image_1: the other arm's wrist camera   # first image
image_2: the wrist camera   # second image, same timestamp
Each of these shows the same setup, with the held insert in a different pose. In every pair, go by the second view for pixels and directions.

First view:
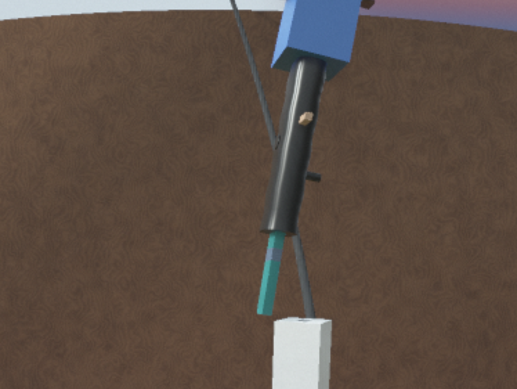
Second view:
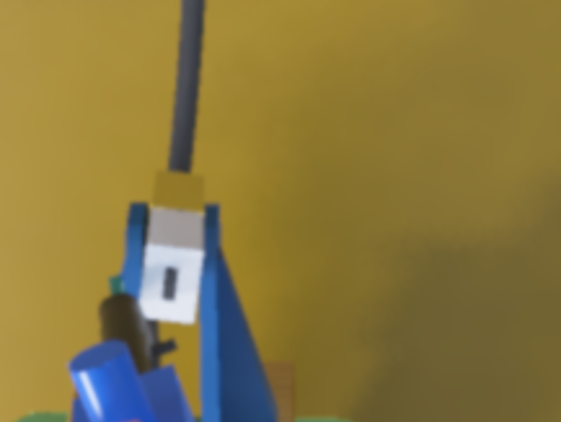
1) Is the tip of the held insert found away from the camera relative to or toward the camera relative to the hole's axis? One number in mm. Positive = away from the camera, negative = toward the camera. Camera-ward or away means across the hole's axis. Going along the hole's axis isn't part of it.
+1.6

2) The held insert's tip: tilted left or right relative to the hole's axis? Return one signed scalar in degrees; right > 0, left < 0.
-6

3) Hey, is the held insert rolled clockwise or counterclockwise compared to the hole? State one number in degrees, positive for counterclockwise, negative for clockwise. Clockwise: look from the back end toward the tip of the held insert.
+26

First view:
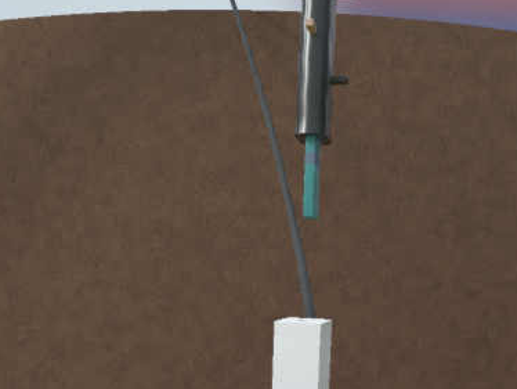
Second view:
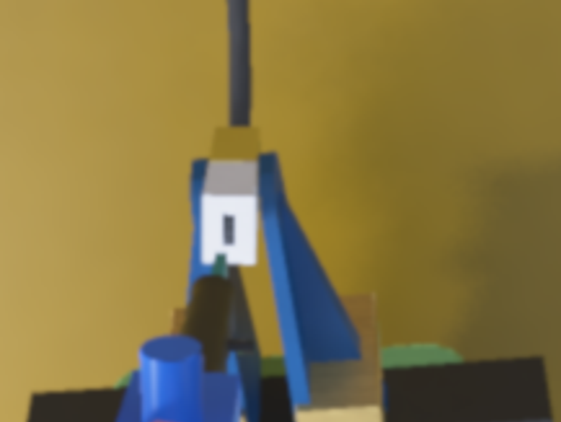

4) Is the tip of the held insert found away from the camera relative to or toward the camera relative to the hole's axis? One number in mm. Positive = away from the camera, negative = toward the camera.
-1.9

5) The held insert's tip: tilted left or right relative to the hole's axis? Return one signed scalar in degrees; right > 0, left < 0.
+2

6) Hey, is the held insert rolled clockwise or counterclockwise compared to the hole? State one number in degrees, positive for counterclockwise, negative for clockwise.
0

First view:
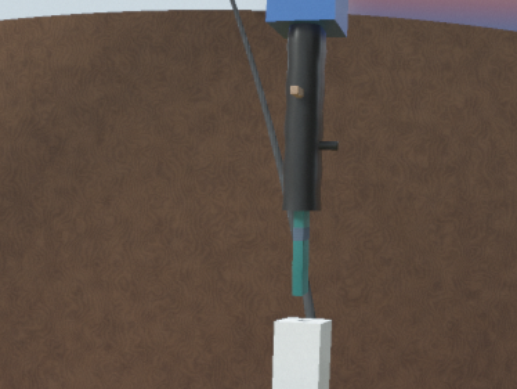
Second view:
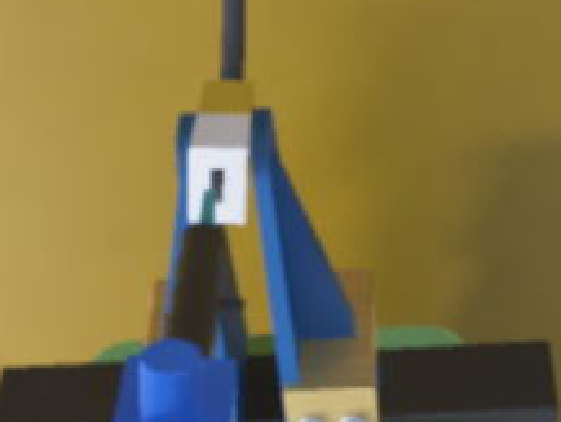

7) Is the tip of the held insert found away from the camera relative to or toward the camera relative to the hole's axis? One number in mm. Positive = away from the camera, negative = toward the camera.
+1.1

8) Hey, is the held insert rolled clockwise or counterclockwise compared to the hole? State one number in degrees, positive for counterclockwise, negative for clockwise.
0
